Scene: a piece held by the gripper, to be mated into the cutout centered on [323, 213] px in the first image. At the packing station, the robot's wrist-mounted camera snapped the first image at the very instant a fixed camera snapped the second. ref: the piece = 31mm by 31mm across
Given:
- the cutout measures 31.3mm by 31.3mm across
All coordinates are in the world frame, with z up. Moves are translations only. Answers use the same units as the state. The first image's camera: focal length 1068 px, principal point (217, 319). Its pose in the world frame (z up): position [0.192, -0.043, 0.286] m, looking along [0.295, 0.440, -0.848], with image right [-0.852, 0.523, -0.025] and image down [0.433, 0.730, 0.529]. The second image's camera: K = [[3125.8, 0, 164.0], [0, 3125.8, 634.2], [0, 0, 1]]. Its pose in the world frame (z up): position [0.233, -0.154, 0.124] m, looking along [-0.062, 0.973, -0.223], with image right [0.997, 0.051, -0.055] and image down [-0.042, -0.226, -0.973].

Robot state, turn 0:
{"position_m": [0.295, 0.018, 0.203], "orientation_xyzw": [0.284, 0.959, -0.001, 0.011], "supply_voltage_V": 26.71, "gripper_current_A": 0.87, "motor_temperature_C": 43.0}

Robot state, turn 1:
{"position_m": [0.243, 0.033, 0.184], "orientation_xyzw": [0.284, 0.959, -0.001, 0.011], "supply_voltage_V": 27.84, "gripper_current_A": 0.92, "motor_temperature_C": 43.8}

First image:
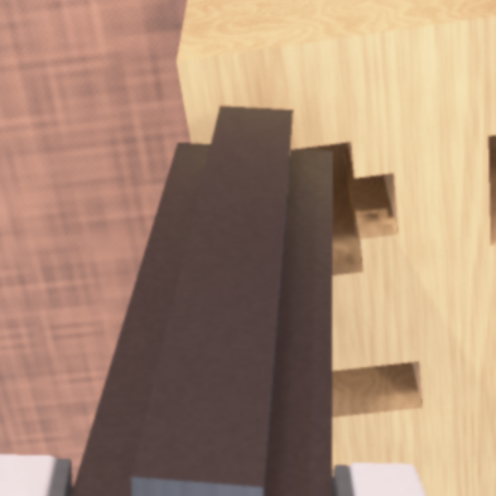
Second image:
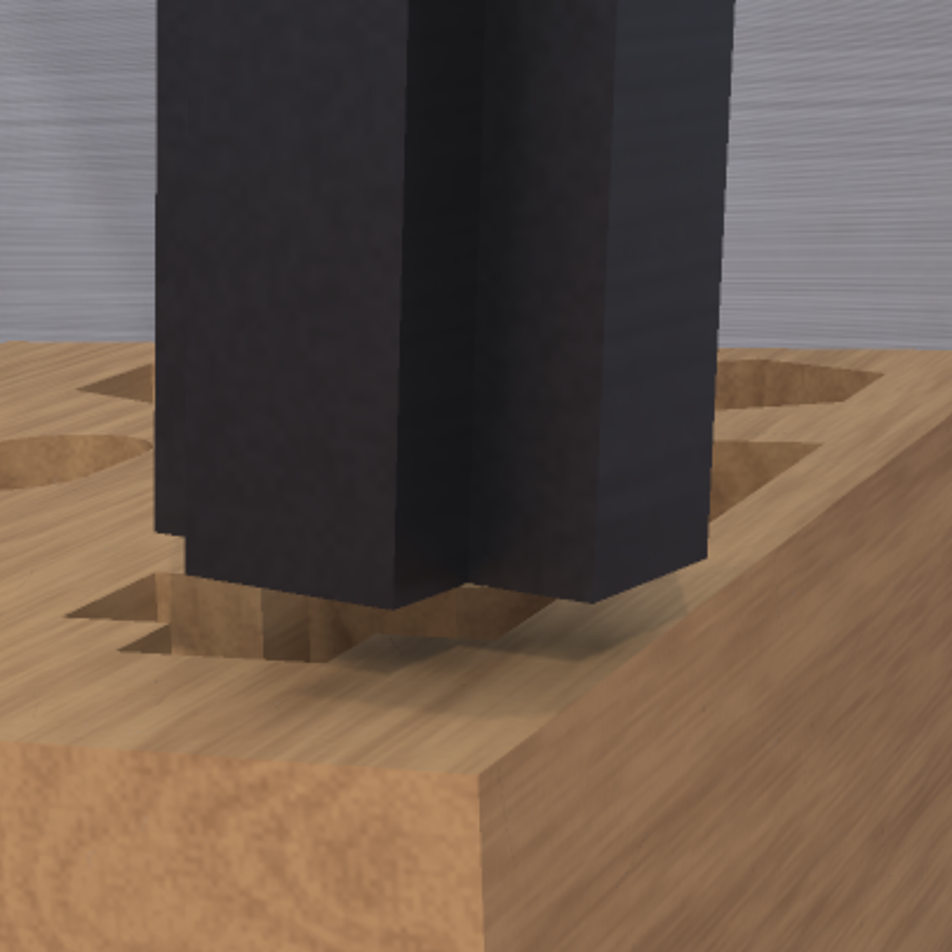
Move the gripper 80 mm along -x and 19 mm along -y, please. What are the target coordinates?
[0.163, 0.014, 0.184]
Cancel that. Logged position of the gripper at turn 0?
[0.295, 0.018, 0.203]
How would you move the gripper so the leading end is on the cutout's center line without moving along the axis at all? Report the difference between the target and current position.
[-0.007, 0.017, 0.000]
